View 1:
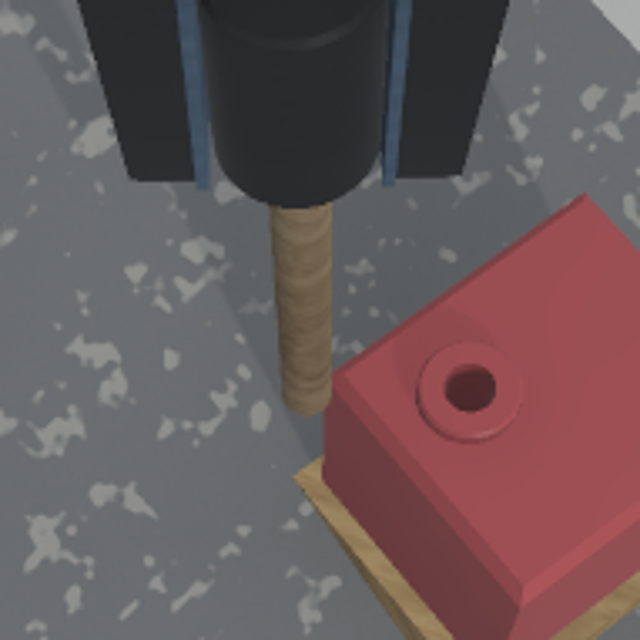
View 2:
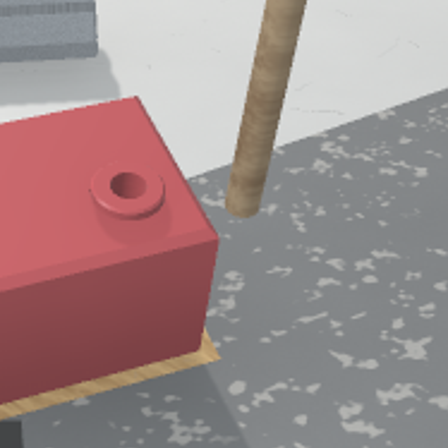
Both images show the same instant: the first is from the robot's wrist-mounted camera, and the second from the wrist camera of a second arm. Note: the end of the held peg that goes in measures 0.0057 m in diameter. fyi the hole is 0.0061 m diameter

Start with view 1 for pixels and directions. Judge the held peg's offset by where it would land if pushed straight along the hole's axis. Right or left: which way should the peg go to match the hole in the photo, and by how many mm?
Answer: Right, 19 mm

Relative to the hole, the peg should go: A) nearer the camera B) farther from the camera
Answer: B
